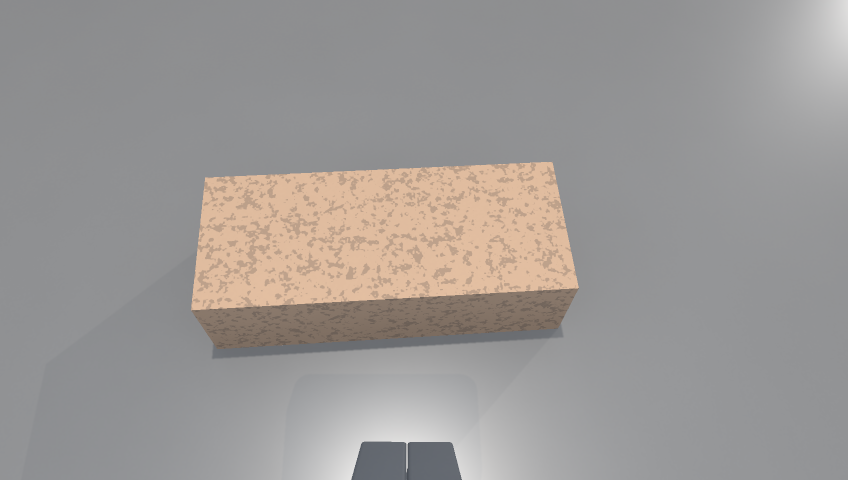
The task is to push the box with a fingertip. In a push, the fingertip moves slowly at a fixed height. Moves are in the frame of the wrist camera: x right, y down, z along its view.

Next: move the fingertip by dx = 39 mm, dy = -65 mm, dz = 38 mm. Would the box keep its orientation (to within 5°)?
No.

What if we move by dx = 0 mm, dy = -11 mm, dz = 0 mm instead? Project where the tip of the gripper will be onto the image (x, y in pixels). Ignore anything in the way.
(406, 428)
